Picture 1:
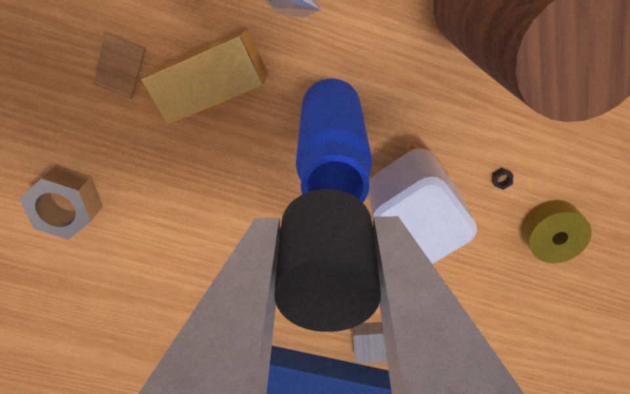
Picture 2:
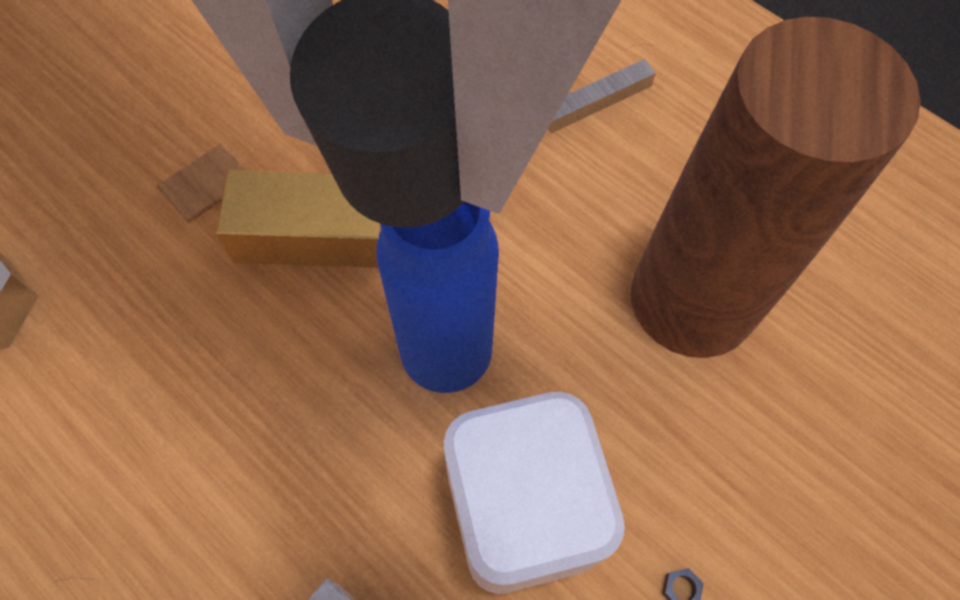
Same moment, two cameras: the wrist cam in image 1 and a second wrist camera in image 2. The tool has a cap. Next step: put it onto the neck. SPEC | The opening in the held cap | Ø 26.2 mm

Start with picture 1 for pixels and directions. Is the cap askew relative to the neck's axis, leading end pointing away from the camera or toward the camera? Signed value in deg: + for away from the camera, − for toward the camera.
-8
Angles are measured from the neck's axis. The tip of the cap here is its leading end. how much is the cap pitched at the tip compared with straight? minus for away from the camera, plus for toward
+8°
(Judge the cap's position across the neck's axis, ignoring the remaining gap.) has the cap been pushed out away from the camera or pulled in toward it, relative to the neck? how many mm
pushed out away from the camera, 3 mm
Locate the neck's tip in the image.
(335, 187)
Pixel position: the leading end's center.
(326, 225)
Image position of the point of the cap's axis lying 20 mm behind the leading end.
(327, 269)
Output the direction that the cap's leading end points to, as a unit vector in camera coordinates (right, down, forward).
[0.01, -0.59, 0.80]
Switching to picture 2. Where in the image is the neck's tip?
(434, 208)
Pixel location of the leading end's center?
(408, 158)
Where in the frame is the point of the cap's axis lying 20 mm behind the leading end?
(392, 103)
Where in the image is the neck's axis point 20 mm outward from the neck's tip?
(429, 155)
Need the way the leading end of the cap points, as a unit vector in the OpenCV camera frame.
[0.05, 0.28, 0.96]
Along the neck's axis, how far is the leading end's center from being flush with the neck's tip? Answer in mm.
21 mm
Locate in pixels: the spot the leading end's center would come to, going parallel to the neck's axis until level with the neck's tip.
(415, 213)
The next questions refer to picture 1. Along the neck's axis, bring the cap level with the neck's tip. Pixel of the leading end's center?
(326, 194)
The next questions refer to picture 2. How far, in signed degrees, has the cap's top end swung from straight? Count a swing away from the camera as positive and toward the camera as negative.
-7°
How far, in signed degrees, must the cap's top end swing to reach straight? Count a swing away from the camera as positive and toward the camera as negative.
+7°
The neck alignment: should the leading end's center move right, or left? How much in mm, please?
4 mm right
